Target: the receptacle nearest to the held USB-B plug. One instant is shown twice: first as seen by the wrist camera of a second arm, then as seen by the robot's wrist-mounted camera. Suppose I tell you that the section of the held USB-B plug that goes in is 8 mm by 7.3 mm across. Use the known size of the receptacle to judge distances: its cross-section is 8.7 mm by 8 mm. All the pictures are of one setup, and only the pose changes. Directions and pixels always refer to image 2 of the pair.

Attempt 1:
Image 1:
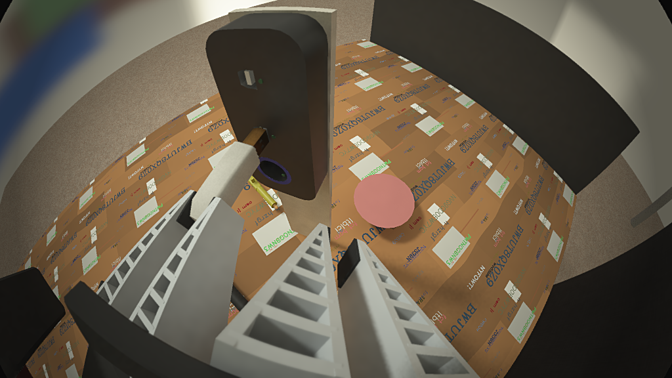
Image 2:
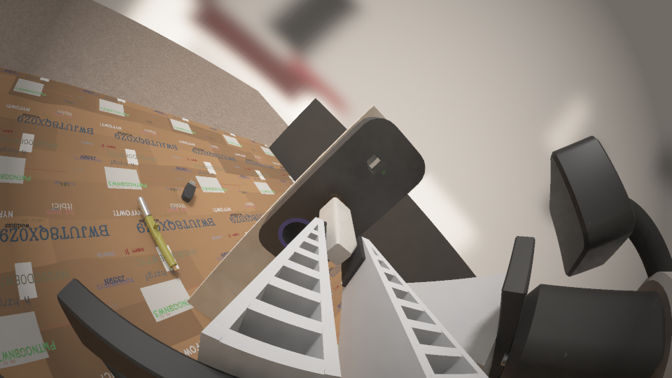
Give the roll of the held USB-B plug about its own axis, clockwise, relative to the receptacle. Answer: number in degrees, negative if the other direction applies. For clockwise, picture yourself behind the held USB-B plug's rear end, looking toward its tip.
0

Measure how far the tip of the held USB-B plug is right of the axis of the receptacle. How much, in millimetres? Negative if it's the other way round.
0

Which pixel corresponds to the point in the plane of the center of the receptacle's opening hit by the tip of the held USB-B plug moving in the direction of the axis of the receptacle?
[334, 201]

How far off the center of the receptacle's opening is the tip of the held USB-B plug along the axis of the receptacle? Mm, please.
0 mm

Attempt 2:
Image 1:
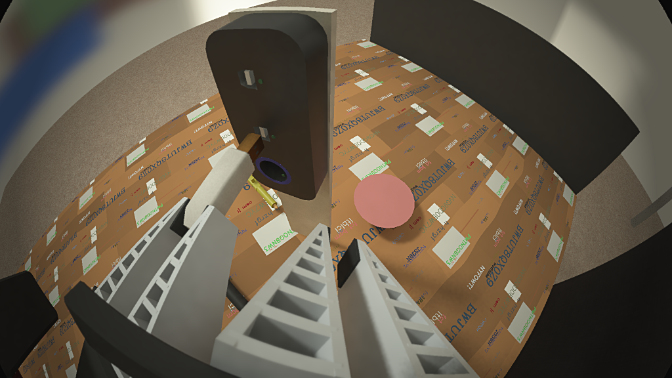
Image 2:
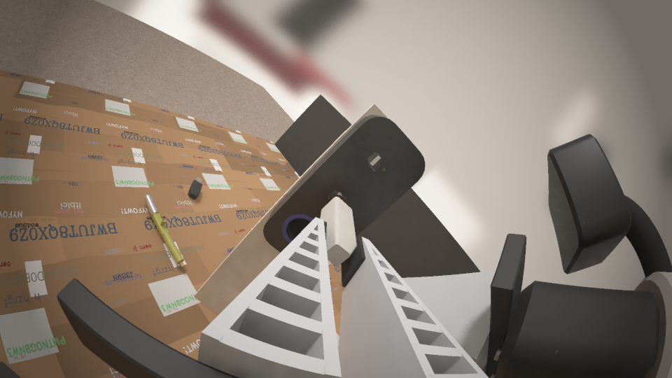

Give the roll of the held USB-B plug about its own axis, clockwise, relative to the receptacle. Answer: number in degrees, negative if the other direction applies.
0

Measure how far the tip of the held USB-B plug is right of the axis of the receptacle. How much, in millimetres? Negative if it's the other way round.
0

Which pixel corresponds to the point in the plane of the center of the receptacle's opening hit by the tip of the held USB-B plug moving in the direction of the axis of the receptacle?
[336, 198]

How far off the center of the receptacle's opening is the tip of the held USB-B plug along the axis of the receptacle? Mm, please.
4 mm

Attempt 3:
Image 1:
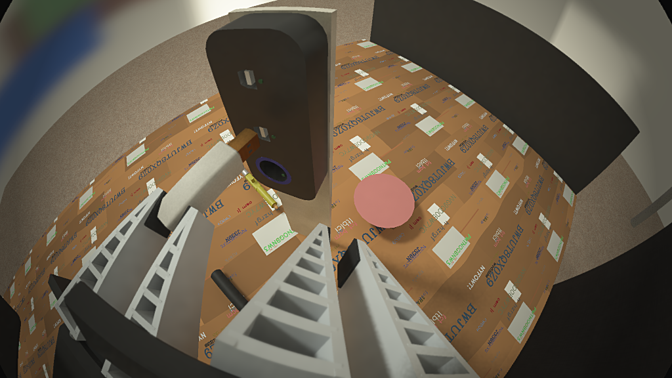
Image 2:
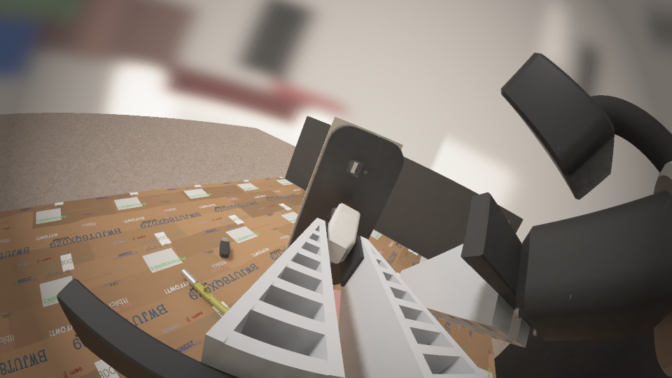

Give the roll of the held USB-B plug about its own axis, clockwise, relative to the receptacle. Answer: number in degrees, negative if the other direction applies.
+6

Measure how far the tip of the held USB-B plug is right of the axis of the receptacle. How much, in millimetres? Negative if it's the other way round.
+8

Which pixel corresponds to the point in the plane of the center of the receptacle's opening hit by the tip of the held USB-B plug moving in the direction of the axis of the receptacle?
[346, 203]

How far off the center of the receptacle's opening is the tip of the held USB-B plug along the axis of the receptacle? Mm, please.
10 mm

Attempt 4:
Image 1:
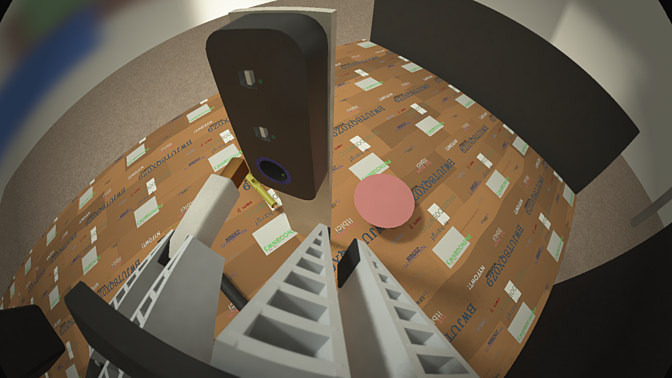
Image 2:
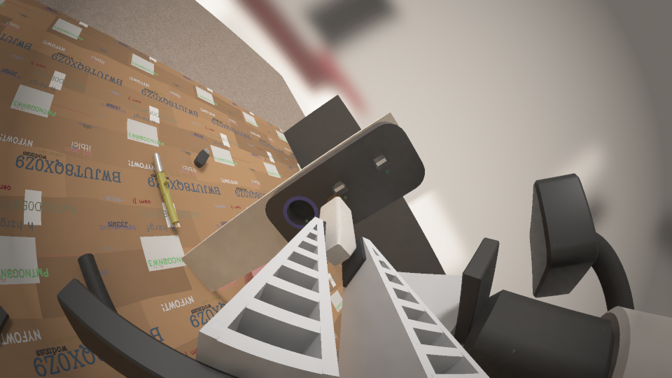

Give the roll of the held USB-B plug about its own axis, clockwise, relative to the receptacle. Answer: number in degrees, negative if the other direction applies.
-3

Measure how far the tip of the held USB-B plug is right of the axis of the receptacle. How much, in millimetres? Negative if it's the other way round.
-1

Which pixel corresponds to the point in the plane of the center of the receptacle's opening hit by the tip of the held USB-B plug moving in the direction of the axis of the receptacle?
[337, 189]

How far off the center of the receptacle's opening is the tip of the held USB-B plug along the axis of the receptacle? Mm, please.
18 mm
